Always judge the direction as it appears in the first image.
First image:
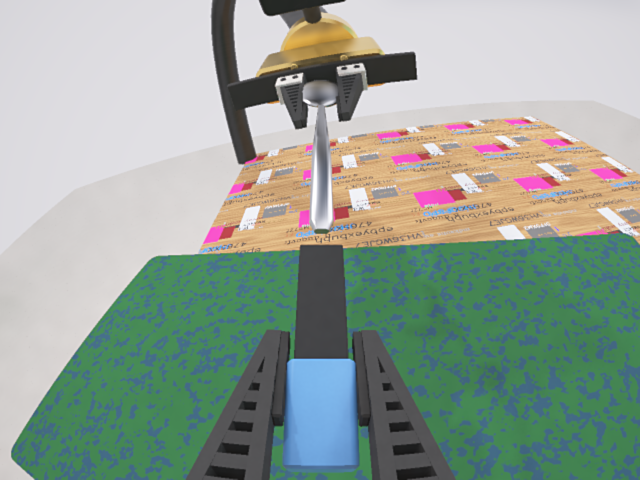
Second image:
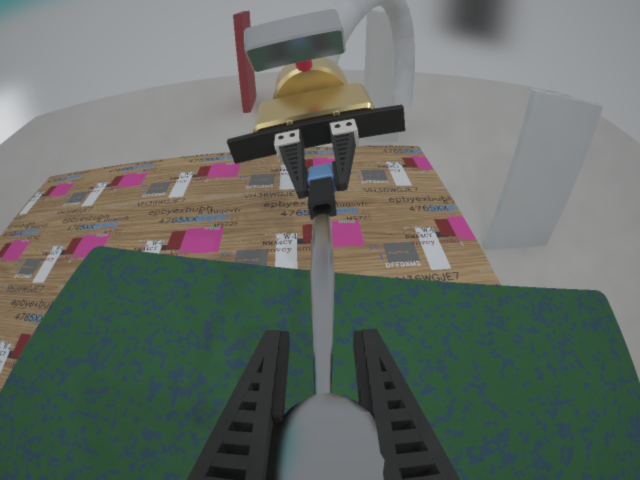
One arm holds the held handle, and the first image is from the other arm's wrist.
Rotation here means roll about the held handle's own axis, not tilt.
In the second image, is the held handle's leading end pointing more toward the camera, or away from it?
Away
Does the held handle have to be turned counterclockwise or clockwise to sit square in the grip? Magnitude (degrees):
11° counterclockwise
